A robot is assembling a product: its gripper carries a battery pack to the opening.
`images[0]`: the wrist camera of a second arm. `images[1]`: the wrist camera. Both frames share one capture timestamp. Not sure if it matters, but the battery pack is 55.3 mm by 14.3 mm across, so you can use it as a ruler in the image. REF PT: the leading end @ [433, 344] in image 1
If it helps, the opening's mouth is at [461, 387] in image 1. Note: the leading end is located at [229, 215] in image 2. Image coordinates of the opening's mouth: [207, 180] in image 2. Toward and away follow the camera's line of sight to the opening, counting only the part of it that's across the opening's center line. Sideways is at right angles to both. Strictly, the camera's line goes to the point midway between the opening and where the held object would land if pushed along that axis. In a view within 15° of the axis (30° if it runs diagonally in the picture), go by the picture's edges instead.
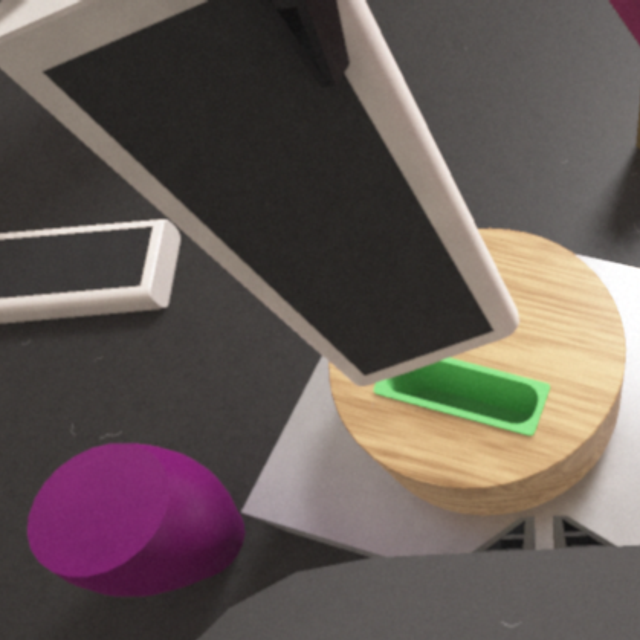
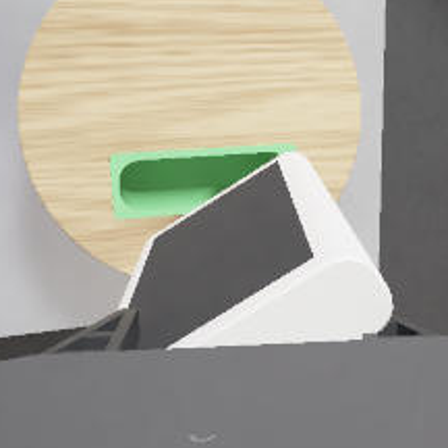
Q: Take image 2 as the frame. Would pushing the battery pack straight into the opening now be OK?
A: No. Tilt the battery pack's rear end 12 degrees right, pivoting on its leading end. Turn it 31 degrees clockwise, as seen from its rear end. Move the battery pack 3.3 mm toward the top of the picture. Then slide it straight in.
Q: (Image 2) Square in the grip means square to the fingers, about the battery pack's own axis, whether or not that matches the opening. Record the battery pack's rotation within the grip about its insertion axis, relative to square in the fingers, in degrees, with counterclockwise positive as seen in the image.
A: +31°
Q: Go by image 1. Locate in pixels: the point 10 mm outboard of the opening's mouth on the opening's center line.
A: [455, 374]
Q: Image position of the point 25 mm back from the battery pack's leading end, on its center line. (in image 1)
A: [391, 290]
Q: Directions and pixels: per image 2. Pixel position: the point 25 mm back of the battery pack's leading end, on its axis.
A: [229, 240]
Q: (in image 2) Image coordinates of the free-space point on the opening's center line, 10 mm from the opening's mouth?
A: [213, 187]
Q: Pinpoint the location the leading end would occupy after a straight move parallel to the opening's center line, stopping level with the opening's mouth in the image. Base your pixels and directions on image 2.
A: [208, 190]
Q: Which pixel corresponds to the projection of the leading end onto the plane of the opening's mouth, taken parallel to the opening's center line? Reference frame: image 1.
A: [458, 395]
